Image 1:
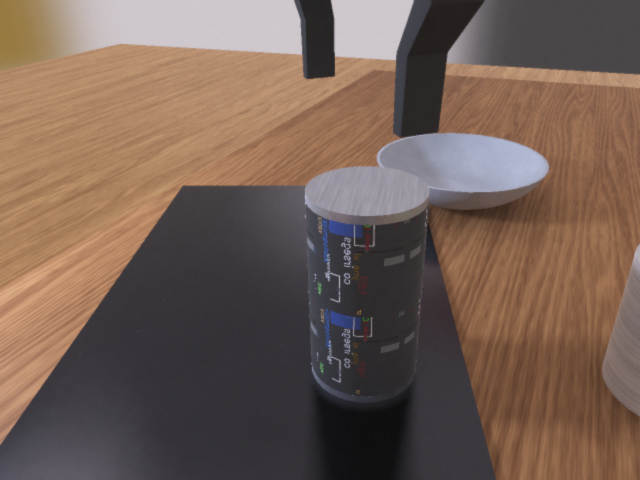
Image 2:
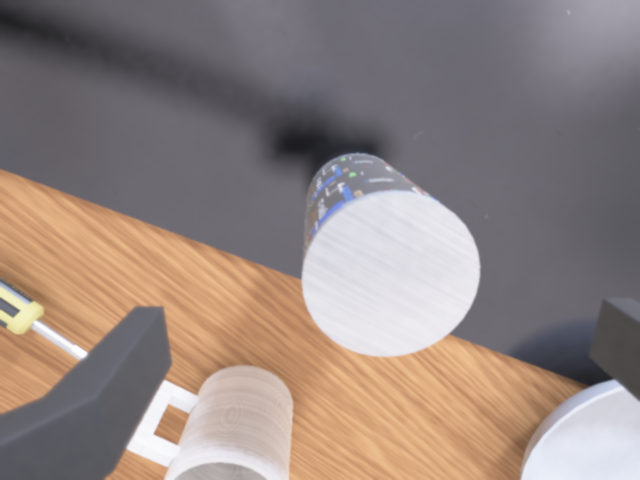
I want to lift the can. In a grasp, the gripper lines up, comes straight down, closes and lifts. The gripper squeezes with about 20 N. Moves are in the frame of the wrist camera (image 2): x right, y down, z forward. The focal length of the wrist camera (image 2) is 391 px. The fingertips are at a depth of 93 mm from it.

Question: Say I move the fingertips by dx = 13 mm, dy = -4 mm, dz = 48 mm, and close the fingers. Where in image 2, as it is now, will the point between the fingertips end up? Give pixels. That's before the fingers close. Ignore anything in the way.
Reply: (396, 289)

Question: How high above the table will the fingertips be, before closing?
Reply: 126 mm

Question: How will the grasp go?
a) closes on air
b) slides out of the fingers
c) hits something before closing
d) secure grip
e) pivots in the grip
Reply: a

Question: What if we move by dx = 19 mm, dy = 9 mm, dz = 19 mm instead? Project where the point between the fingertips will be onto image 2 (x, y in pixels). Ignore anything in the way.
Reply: (438, 349)

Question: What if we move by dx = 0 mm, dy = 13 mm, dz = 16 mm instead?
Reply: (374, 366)

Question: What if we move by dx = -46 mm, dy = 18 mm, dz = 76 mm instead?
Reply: (248, 331)

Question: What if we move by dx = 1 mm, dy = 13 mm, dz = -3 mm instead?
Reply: (391, 390)

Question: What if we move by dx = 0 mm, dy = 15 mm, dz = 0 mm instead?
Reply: (383, 396)

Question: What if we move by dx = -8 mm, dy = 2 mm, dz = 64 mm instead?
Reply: (338, 299)

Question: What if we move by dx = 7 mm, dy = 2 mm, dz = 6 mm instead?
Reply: (407, 335)
